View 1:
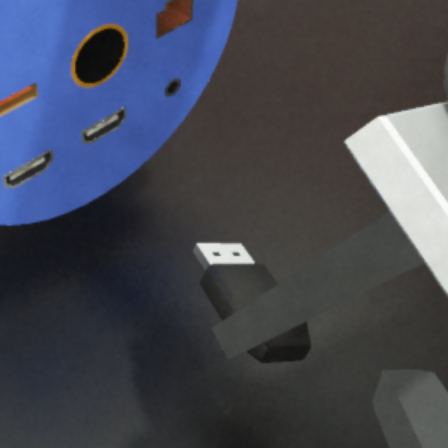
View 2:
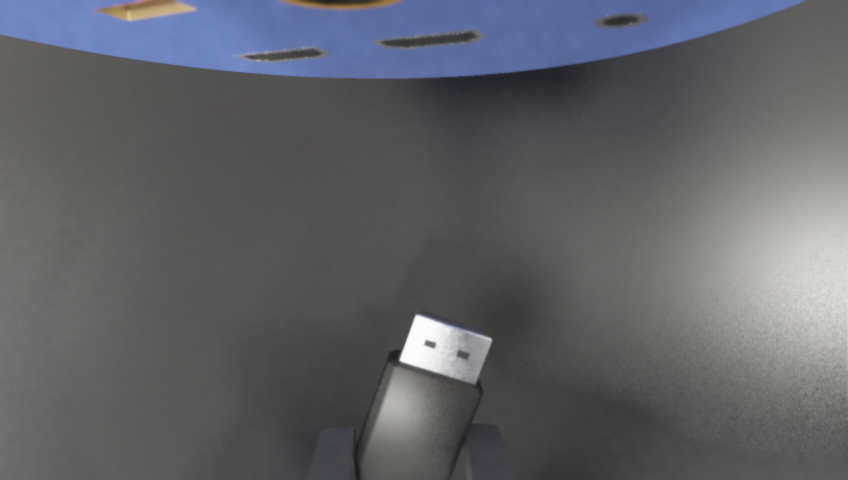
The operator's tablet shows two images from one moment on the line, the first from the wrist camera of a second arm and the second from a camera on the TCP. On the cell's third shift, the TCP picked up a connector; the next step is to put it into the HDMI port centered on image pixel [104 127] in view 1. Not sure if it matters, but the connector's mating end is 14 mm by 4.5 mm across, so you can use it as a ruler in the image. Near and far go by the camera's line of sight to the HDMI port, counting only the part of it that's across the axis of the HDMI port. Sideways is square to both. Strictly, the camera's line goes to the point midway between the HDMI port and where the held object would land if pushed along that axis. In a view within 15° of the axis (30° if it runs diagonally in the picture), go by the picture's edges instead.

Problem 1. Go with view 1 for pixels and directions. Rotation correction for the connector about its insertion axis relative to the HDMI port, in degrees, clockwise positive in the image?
-26

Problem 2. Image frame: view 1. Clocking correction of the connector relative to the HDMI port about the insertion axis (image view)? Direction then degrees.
CCW 26 deg

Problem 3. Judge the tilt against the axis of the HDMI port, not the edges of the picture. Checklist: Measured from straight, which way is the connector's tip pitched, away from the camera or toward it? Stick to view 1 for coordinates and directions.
The tip is pitched 16° away from the camera.

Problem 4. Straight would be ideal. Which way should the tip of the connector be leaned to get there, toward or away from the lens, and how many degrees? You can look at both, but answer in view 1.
Toward the lens, 16°

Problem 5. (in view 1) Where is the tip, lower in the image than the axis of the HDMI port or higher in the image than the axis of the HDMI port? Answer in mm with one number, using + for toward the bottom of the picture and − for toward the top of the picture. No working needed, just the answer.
5.0

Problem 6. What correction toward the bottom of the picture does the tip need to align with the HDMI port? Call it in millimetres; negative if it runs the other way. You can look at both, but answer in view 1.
-5.0

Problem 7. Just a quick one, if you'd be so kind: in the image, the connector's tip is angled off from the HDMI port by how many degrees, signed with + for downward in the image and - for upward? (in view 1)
-11°

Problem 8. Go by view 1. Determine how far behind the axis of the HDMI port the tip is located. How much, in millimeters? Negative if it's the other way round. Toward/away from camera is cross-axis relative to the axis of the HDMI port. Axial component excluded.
9.6
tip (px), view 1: (215,249)
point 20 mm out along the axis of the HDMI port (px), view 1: (149,166)
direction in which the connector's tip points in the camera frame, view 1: [-0.32, -0.52, 0.79]
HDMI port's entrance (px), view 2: (430,40)
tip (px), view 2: (453,323)
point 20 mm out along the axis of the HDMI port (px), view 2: (428,177)
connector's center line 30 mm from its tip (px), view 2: (398,471)
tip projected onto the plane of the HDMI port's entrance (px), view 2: (457,55)
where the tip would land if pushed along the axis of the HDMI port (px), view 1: (107,152)
